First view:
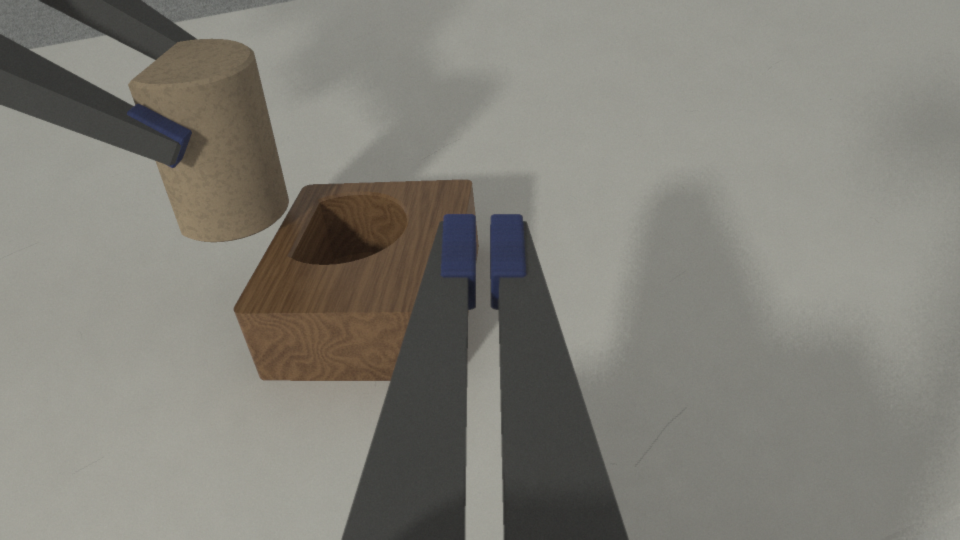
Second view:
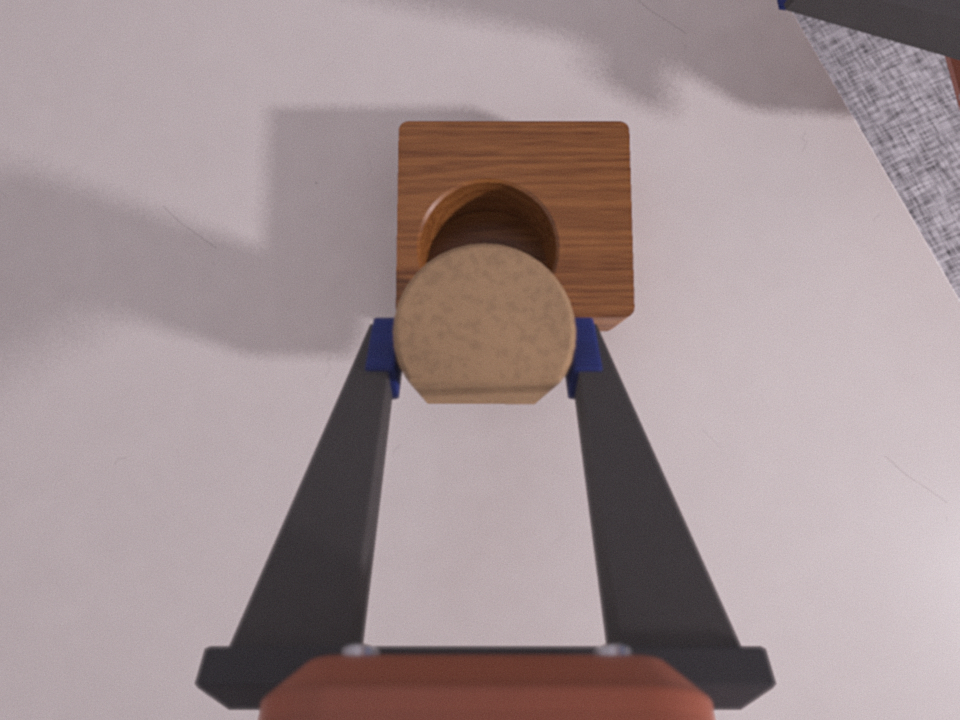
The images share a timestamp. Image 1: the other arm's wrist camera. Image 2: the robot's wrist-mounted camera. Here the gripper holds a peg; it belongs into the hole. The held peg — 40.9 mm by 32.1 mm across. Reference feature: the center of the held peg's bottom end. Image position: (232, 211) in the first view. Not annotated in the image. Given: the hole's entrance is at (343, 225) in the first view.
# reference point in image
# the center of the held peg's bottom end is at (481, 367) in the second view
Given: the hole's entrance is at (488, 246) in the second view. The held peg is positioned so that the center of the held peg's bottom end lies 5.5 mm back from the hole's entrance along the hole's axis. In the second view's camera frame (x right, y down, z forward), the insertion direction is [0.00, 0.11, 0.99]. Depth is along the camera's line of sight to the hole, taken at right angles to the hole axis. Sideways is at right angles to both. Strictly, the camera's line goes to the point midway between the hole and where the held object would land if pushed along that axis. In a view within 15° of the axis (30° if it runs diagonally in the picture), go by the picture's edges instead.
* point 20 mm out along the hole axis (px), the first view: (331, 176)
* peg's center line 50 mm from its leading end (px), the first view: (193, 81)
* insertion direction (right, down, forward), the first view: [0.09, 0.80, 0.59]
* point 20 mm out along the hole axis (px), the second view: (489, 226)
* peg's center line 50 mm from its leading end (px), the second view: (484, 336)
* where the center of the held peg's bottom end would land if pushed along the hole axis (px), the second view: (481, 369)
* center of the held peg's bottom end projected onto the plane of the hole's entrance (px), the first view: (237, 224)
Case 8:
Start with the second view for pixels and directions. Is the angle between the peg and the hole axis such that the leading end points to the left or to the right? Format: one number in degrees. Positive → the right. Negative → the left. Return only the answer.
-0.7
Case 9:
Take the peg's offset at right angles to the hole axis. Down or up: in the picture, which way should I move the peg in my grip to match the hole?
up
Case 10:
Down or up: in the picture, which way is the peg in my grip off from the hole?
down
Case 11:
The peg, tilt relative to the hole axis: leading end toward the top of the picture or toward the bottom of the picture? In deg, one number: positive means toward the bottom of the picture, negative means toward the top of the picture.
+2.9
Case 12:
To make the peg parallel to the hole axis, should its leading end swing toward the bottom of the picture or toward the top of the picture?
up
